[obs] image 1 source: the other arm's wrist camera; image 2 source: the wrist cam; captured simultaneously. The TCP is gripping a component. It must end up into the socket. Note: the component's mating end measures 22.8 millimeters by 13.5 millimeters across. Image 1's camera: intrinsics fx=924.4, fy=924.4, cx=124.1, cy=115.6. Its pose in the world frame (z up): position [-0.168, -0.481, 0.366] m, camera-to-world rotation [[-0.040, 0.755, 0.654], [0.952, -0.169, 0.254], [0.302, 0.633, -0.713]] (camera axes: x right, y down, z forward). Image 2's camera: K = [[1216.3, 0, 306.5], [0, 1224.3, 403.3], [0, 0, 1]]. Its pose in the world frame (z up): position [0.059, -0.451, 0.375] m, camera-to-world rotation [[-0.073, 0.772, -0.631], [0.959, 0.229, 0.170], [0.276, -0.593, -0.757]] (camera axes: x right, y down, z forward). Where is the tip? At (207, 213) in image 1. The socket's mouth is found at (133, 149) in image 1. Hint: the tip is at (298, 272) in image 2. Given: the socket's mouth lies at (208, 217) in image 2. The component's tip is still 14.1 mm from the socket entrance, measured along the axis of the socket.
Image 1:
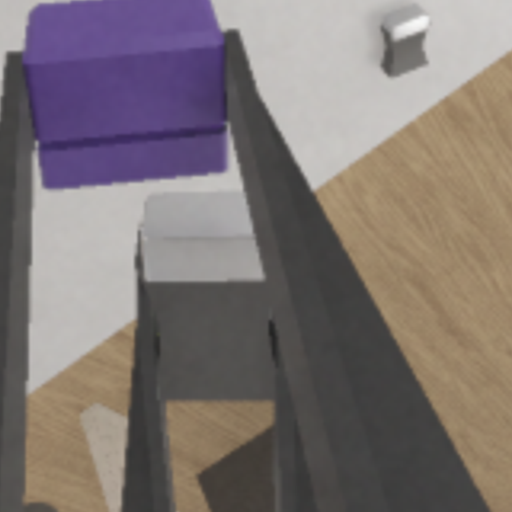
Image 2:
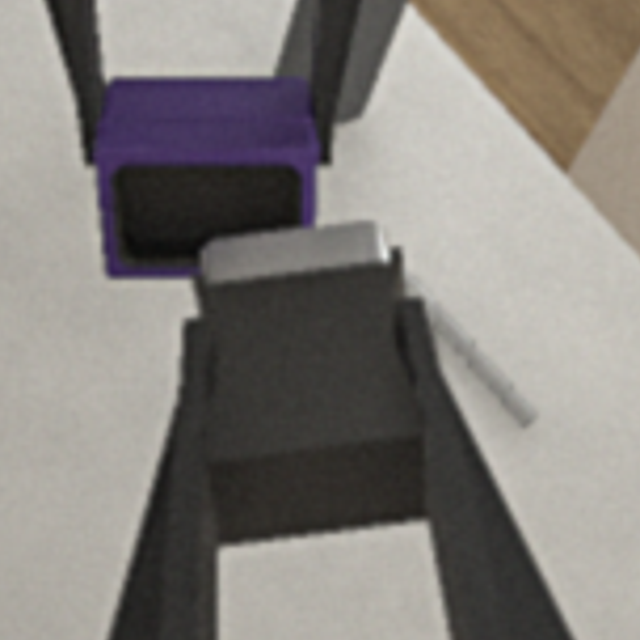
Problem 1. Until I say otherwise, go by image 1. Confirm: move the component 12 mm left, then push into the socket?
Not yet. Roll the component 8° clockwise, as seen from its back end. Then make that move, and guide it straight in.
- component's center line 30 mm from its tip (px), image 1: (216, 339)
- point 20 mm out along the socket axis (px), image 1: (142, 246)
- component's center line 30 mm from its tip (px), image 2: (315, 429)
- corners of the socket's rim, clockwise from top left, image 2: (116, 170), (296, 169), (294, 262), (124, 263)
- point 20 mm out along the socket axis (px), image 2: (206, 300)
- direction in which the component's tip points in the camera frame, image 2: [-0.07, -0.65, 0.76]
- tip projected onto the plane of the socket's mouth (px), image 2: (293, 215)
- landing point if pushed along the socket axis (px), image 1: (203, 143)

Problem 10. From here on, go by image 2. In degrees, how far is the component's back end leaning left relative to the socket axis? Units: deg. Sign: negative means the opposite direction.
-1
